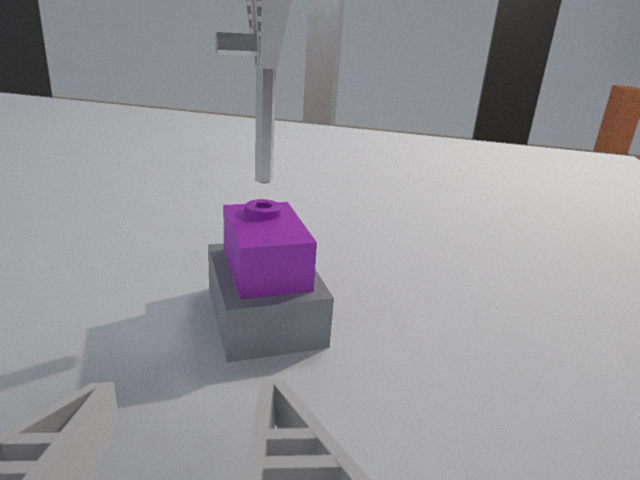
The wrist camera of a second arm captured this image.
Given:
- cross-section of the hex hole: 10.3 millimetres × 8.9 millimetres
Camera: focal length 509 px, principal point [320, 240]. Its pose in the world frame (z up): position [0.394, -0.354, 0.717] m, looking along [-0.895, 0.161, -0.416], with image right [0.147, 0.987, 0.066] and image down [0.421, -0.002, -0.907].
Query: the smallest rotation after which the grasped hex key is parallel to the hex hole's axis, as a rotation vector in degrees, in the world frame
[0, 0, 0]
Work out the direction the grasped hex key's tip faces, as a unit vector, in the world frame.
[0.00, 0.00, -1.00]
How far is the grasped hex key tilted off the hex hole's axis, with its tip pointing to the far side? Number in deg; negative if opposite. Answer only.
0
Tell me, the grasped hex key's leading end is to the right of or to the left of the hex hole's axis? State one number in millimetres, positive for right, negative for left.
0.1
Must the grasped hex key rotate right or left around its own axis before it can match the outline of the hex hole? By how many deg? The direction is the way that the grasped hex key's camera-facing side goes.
0°
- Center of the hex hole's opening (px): [263, 205]
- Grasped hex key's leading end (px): [263, 181]
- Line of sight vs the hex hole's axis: 69°
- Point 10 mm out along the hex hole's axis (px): [263, 187]
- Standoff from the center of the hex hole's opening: 13.4 mm
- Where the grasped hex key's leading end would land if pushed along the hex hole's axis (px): [263, 205]
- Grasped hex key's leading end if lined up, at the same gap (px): [263, 181]
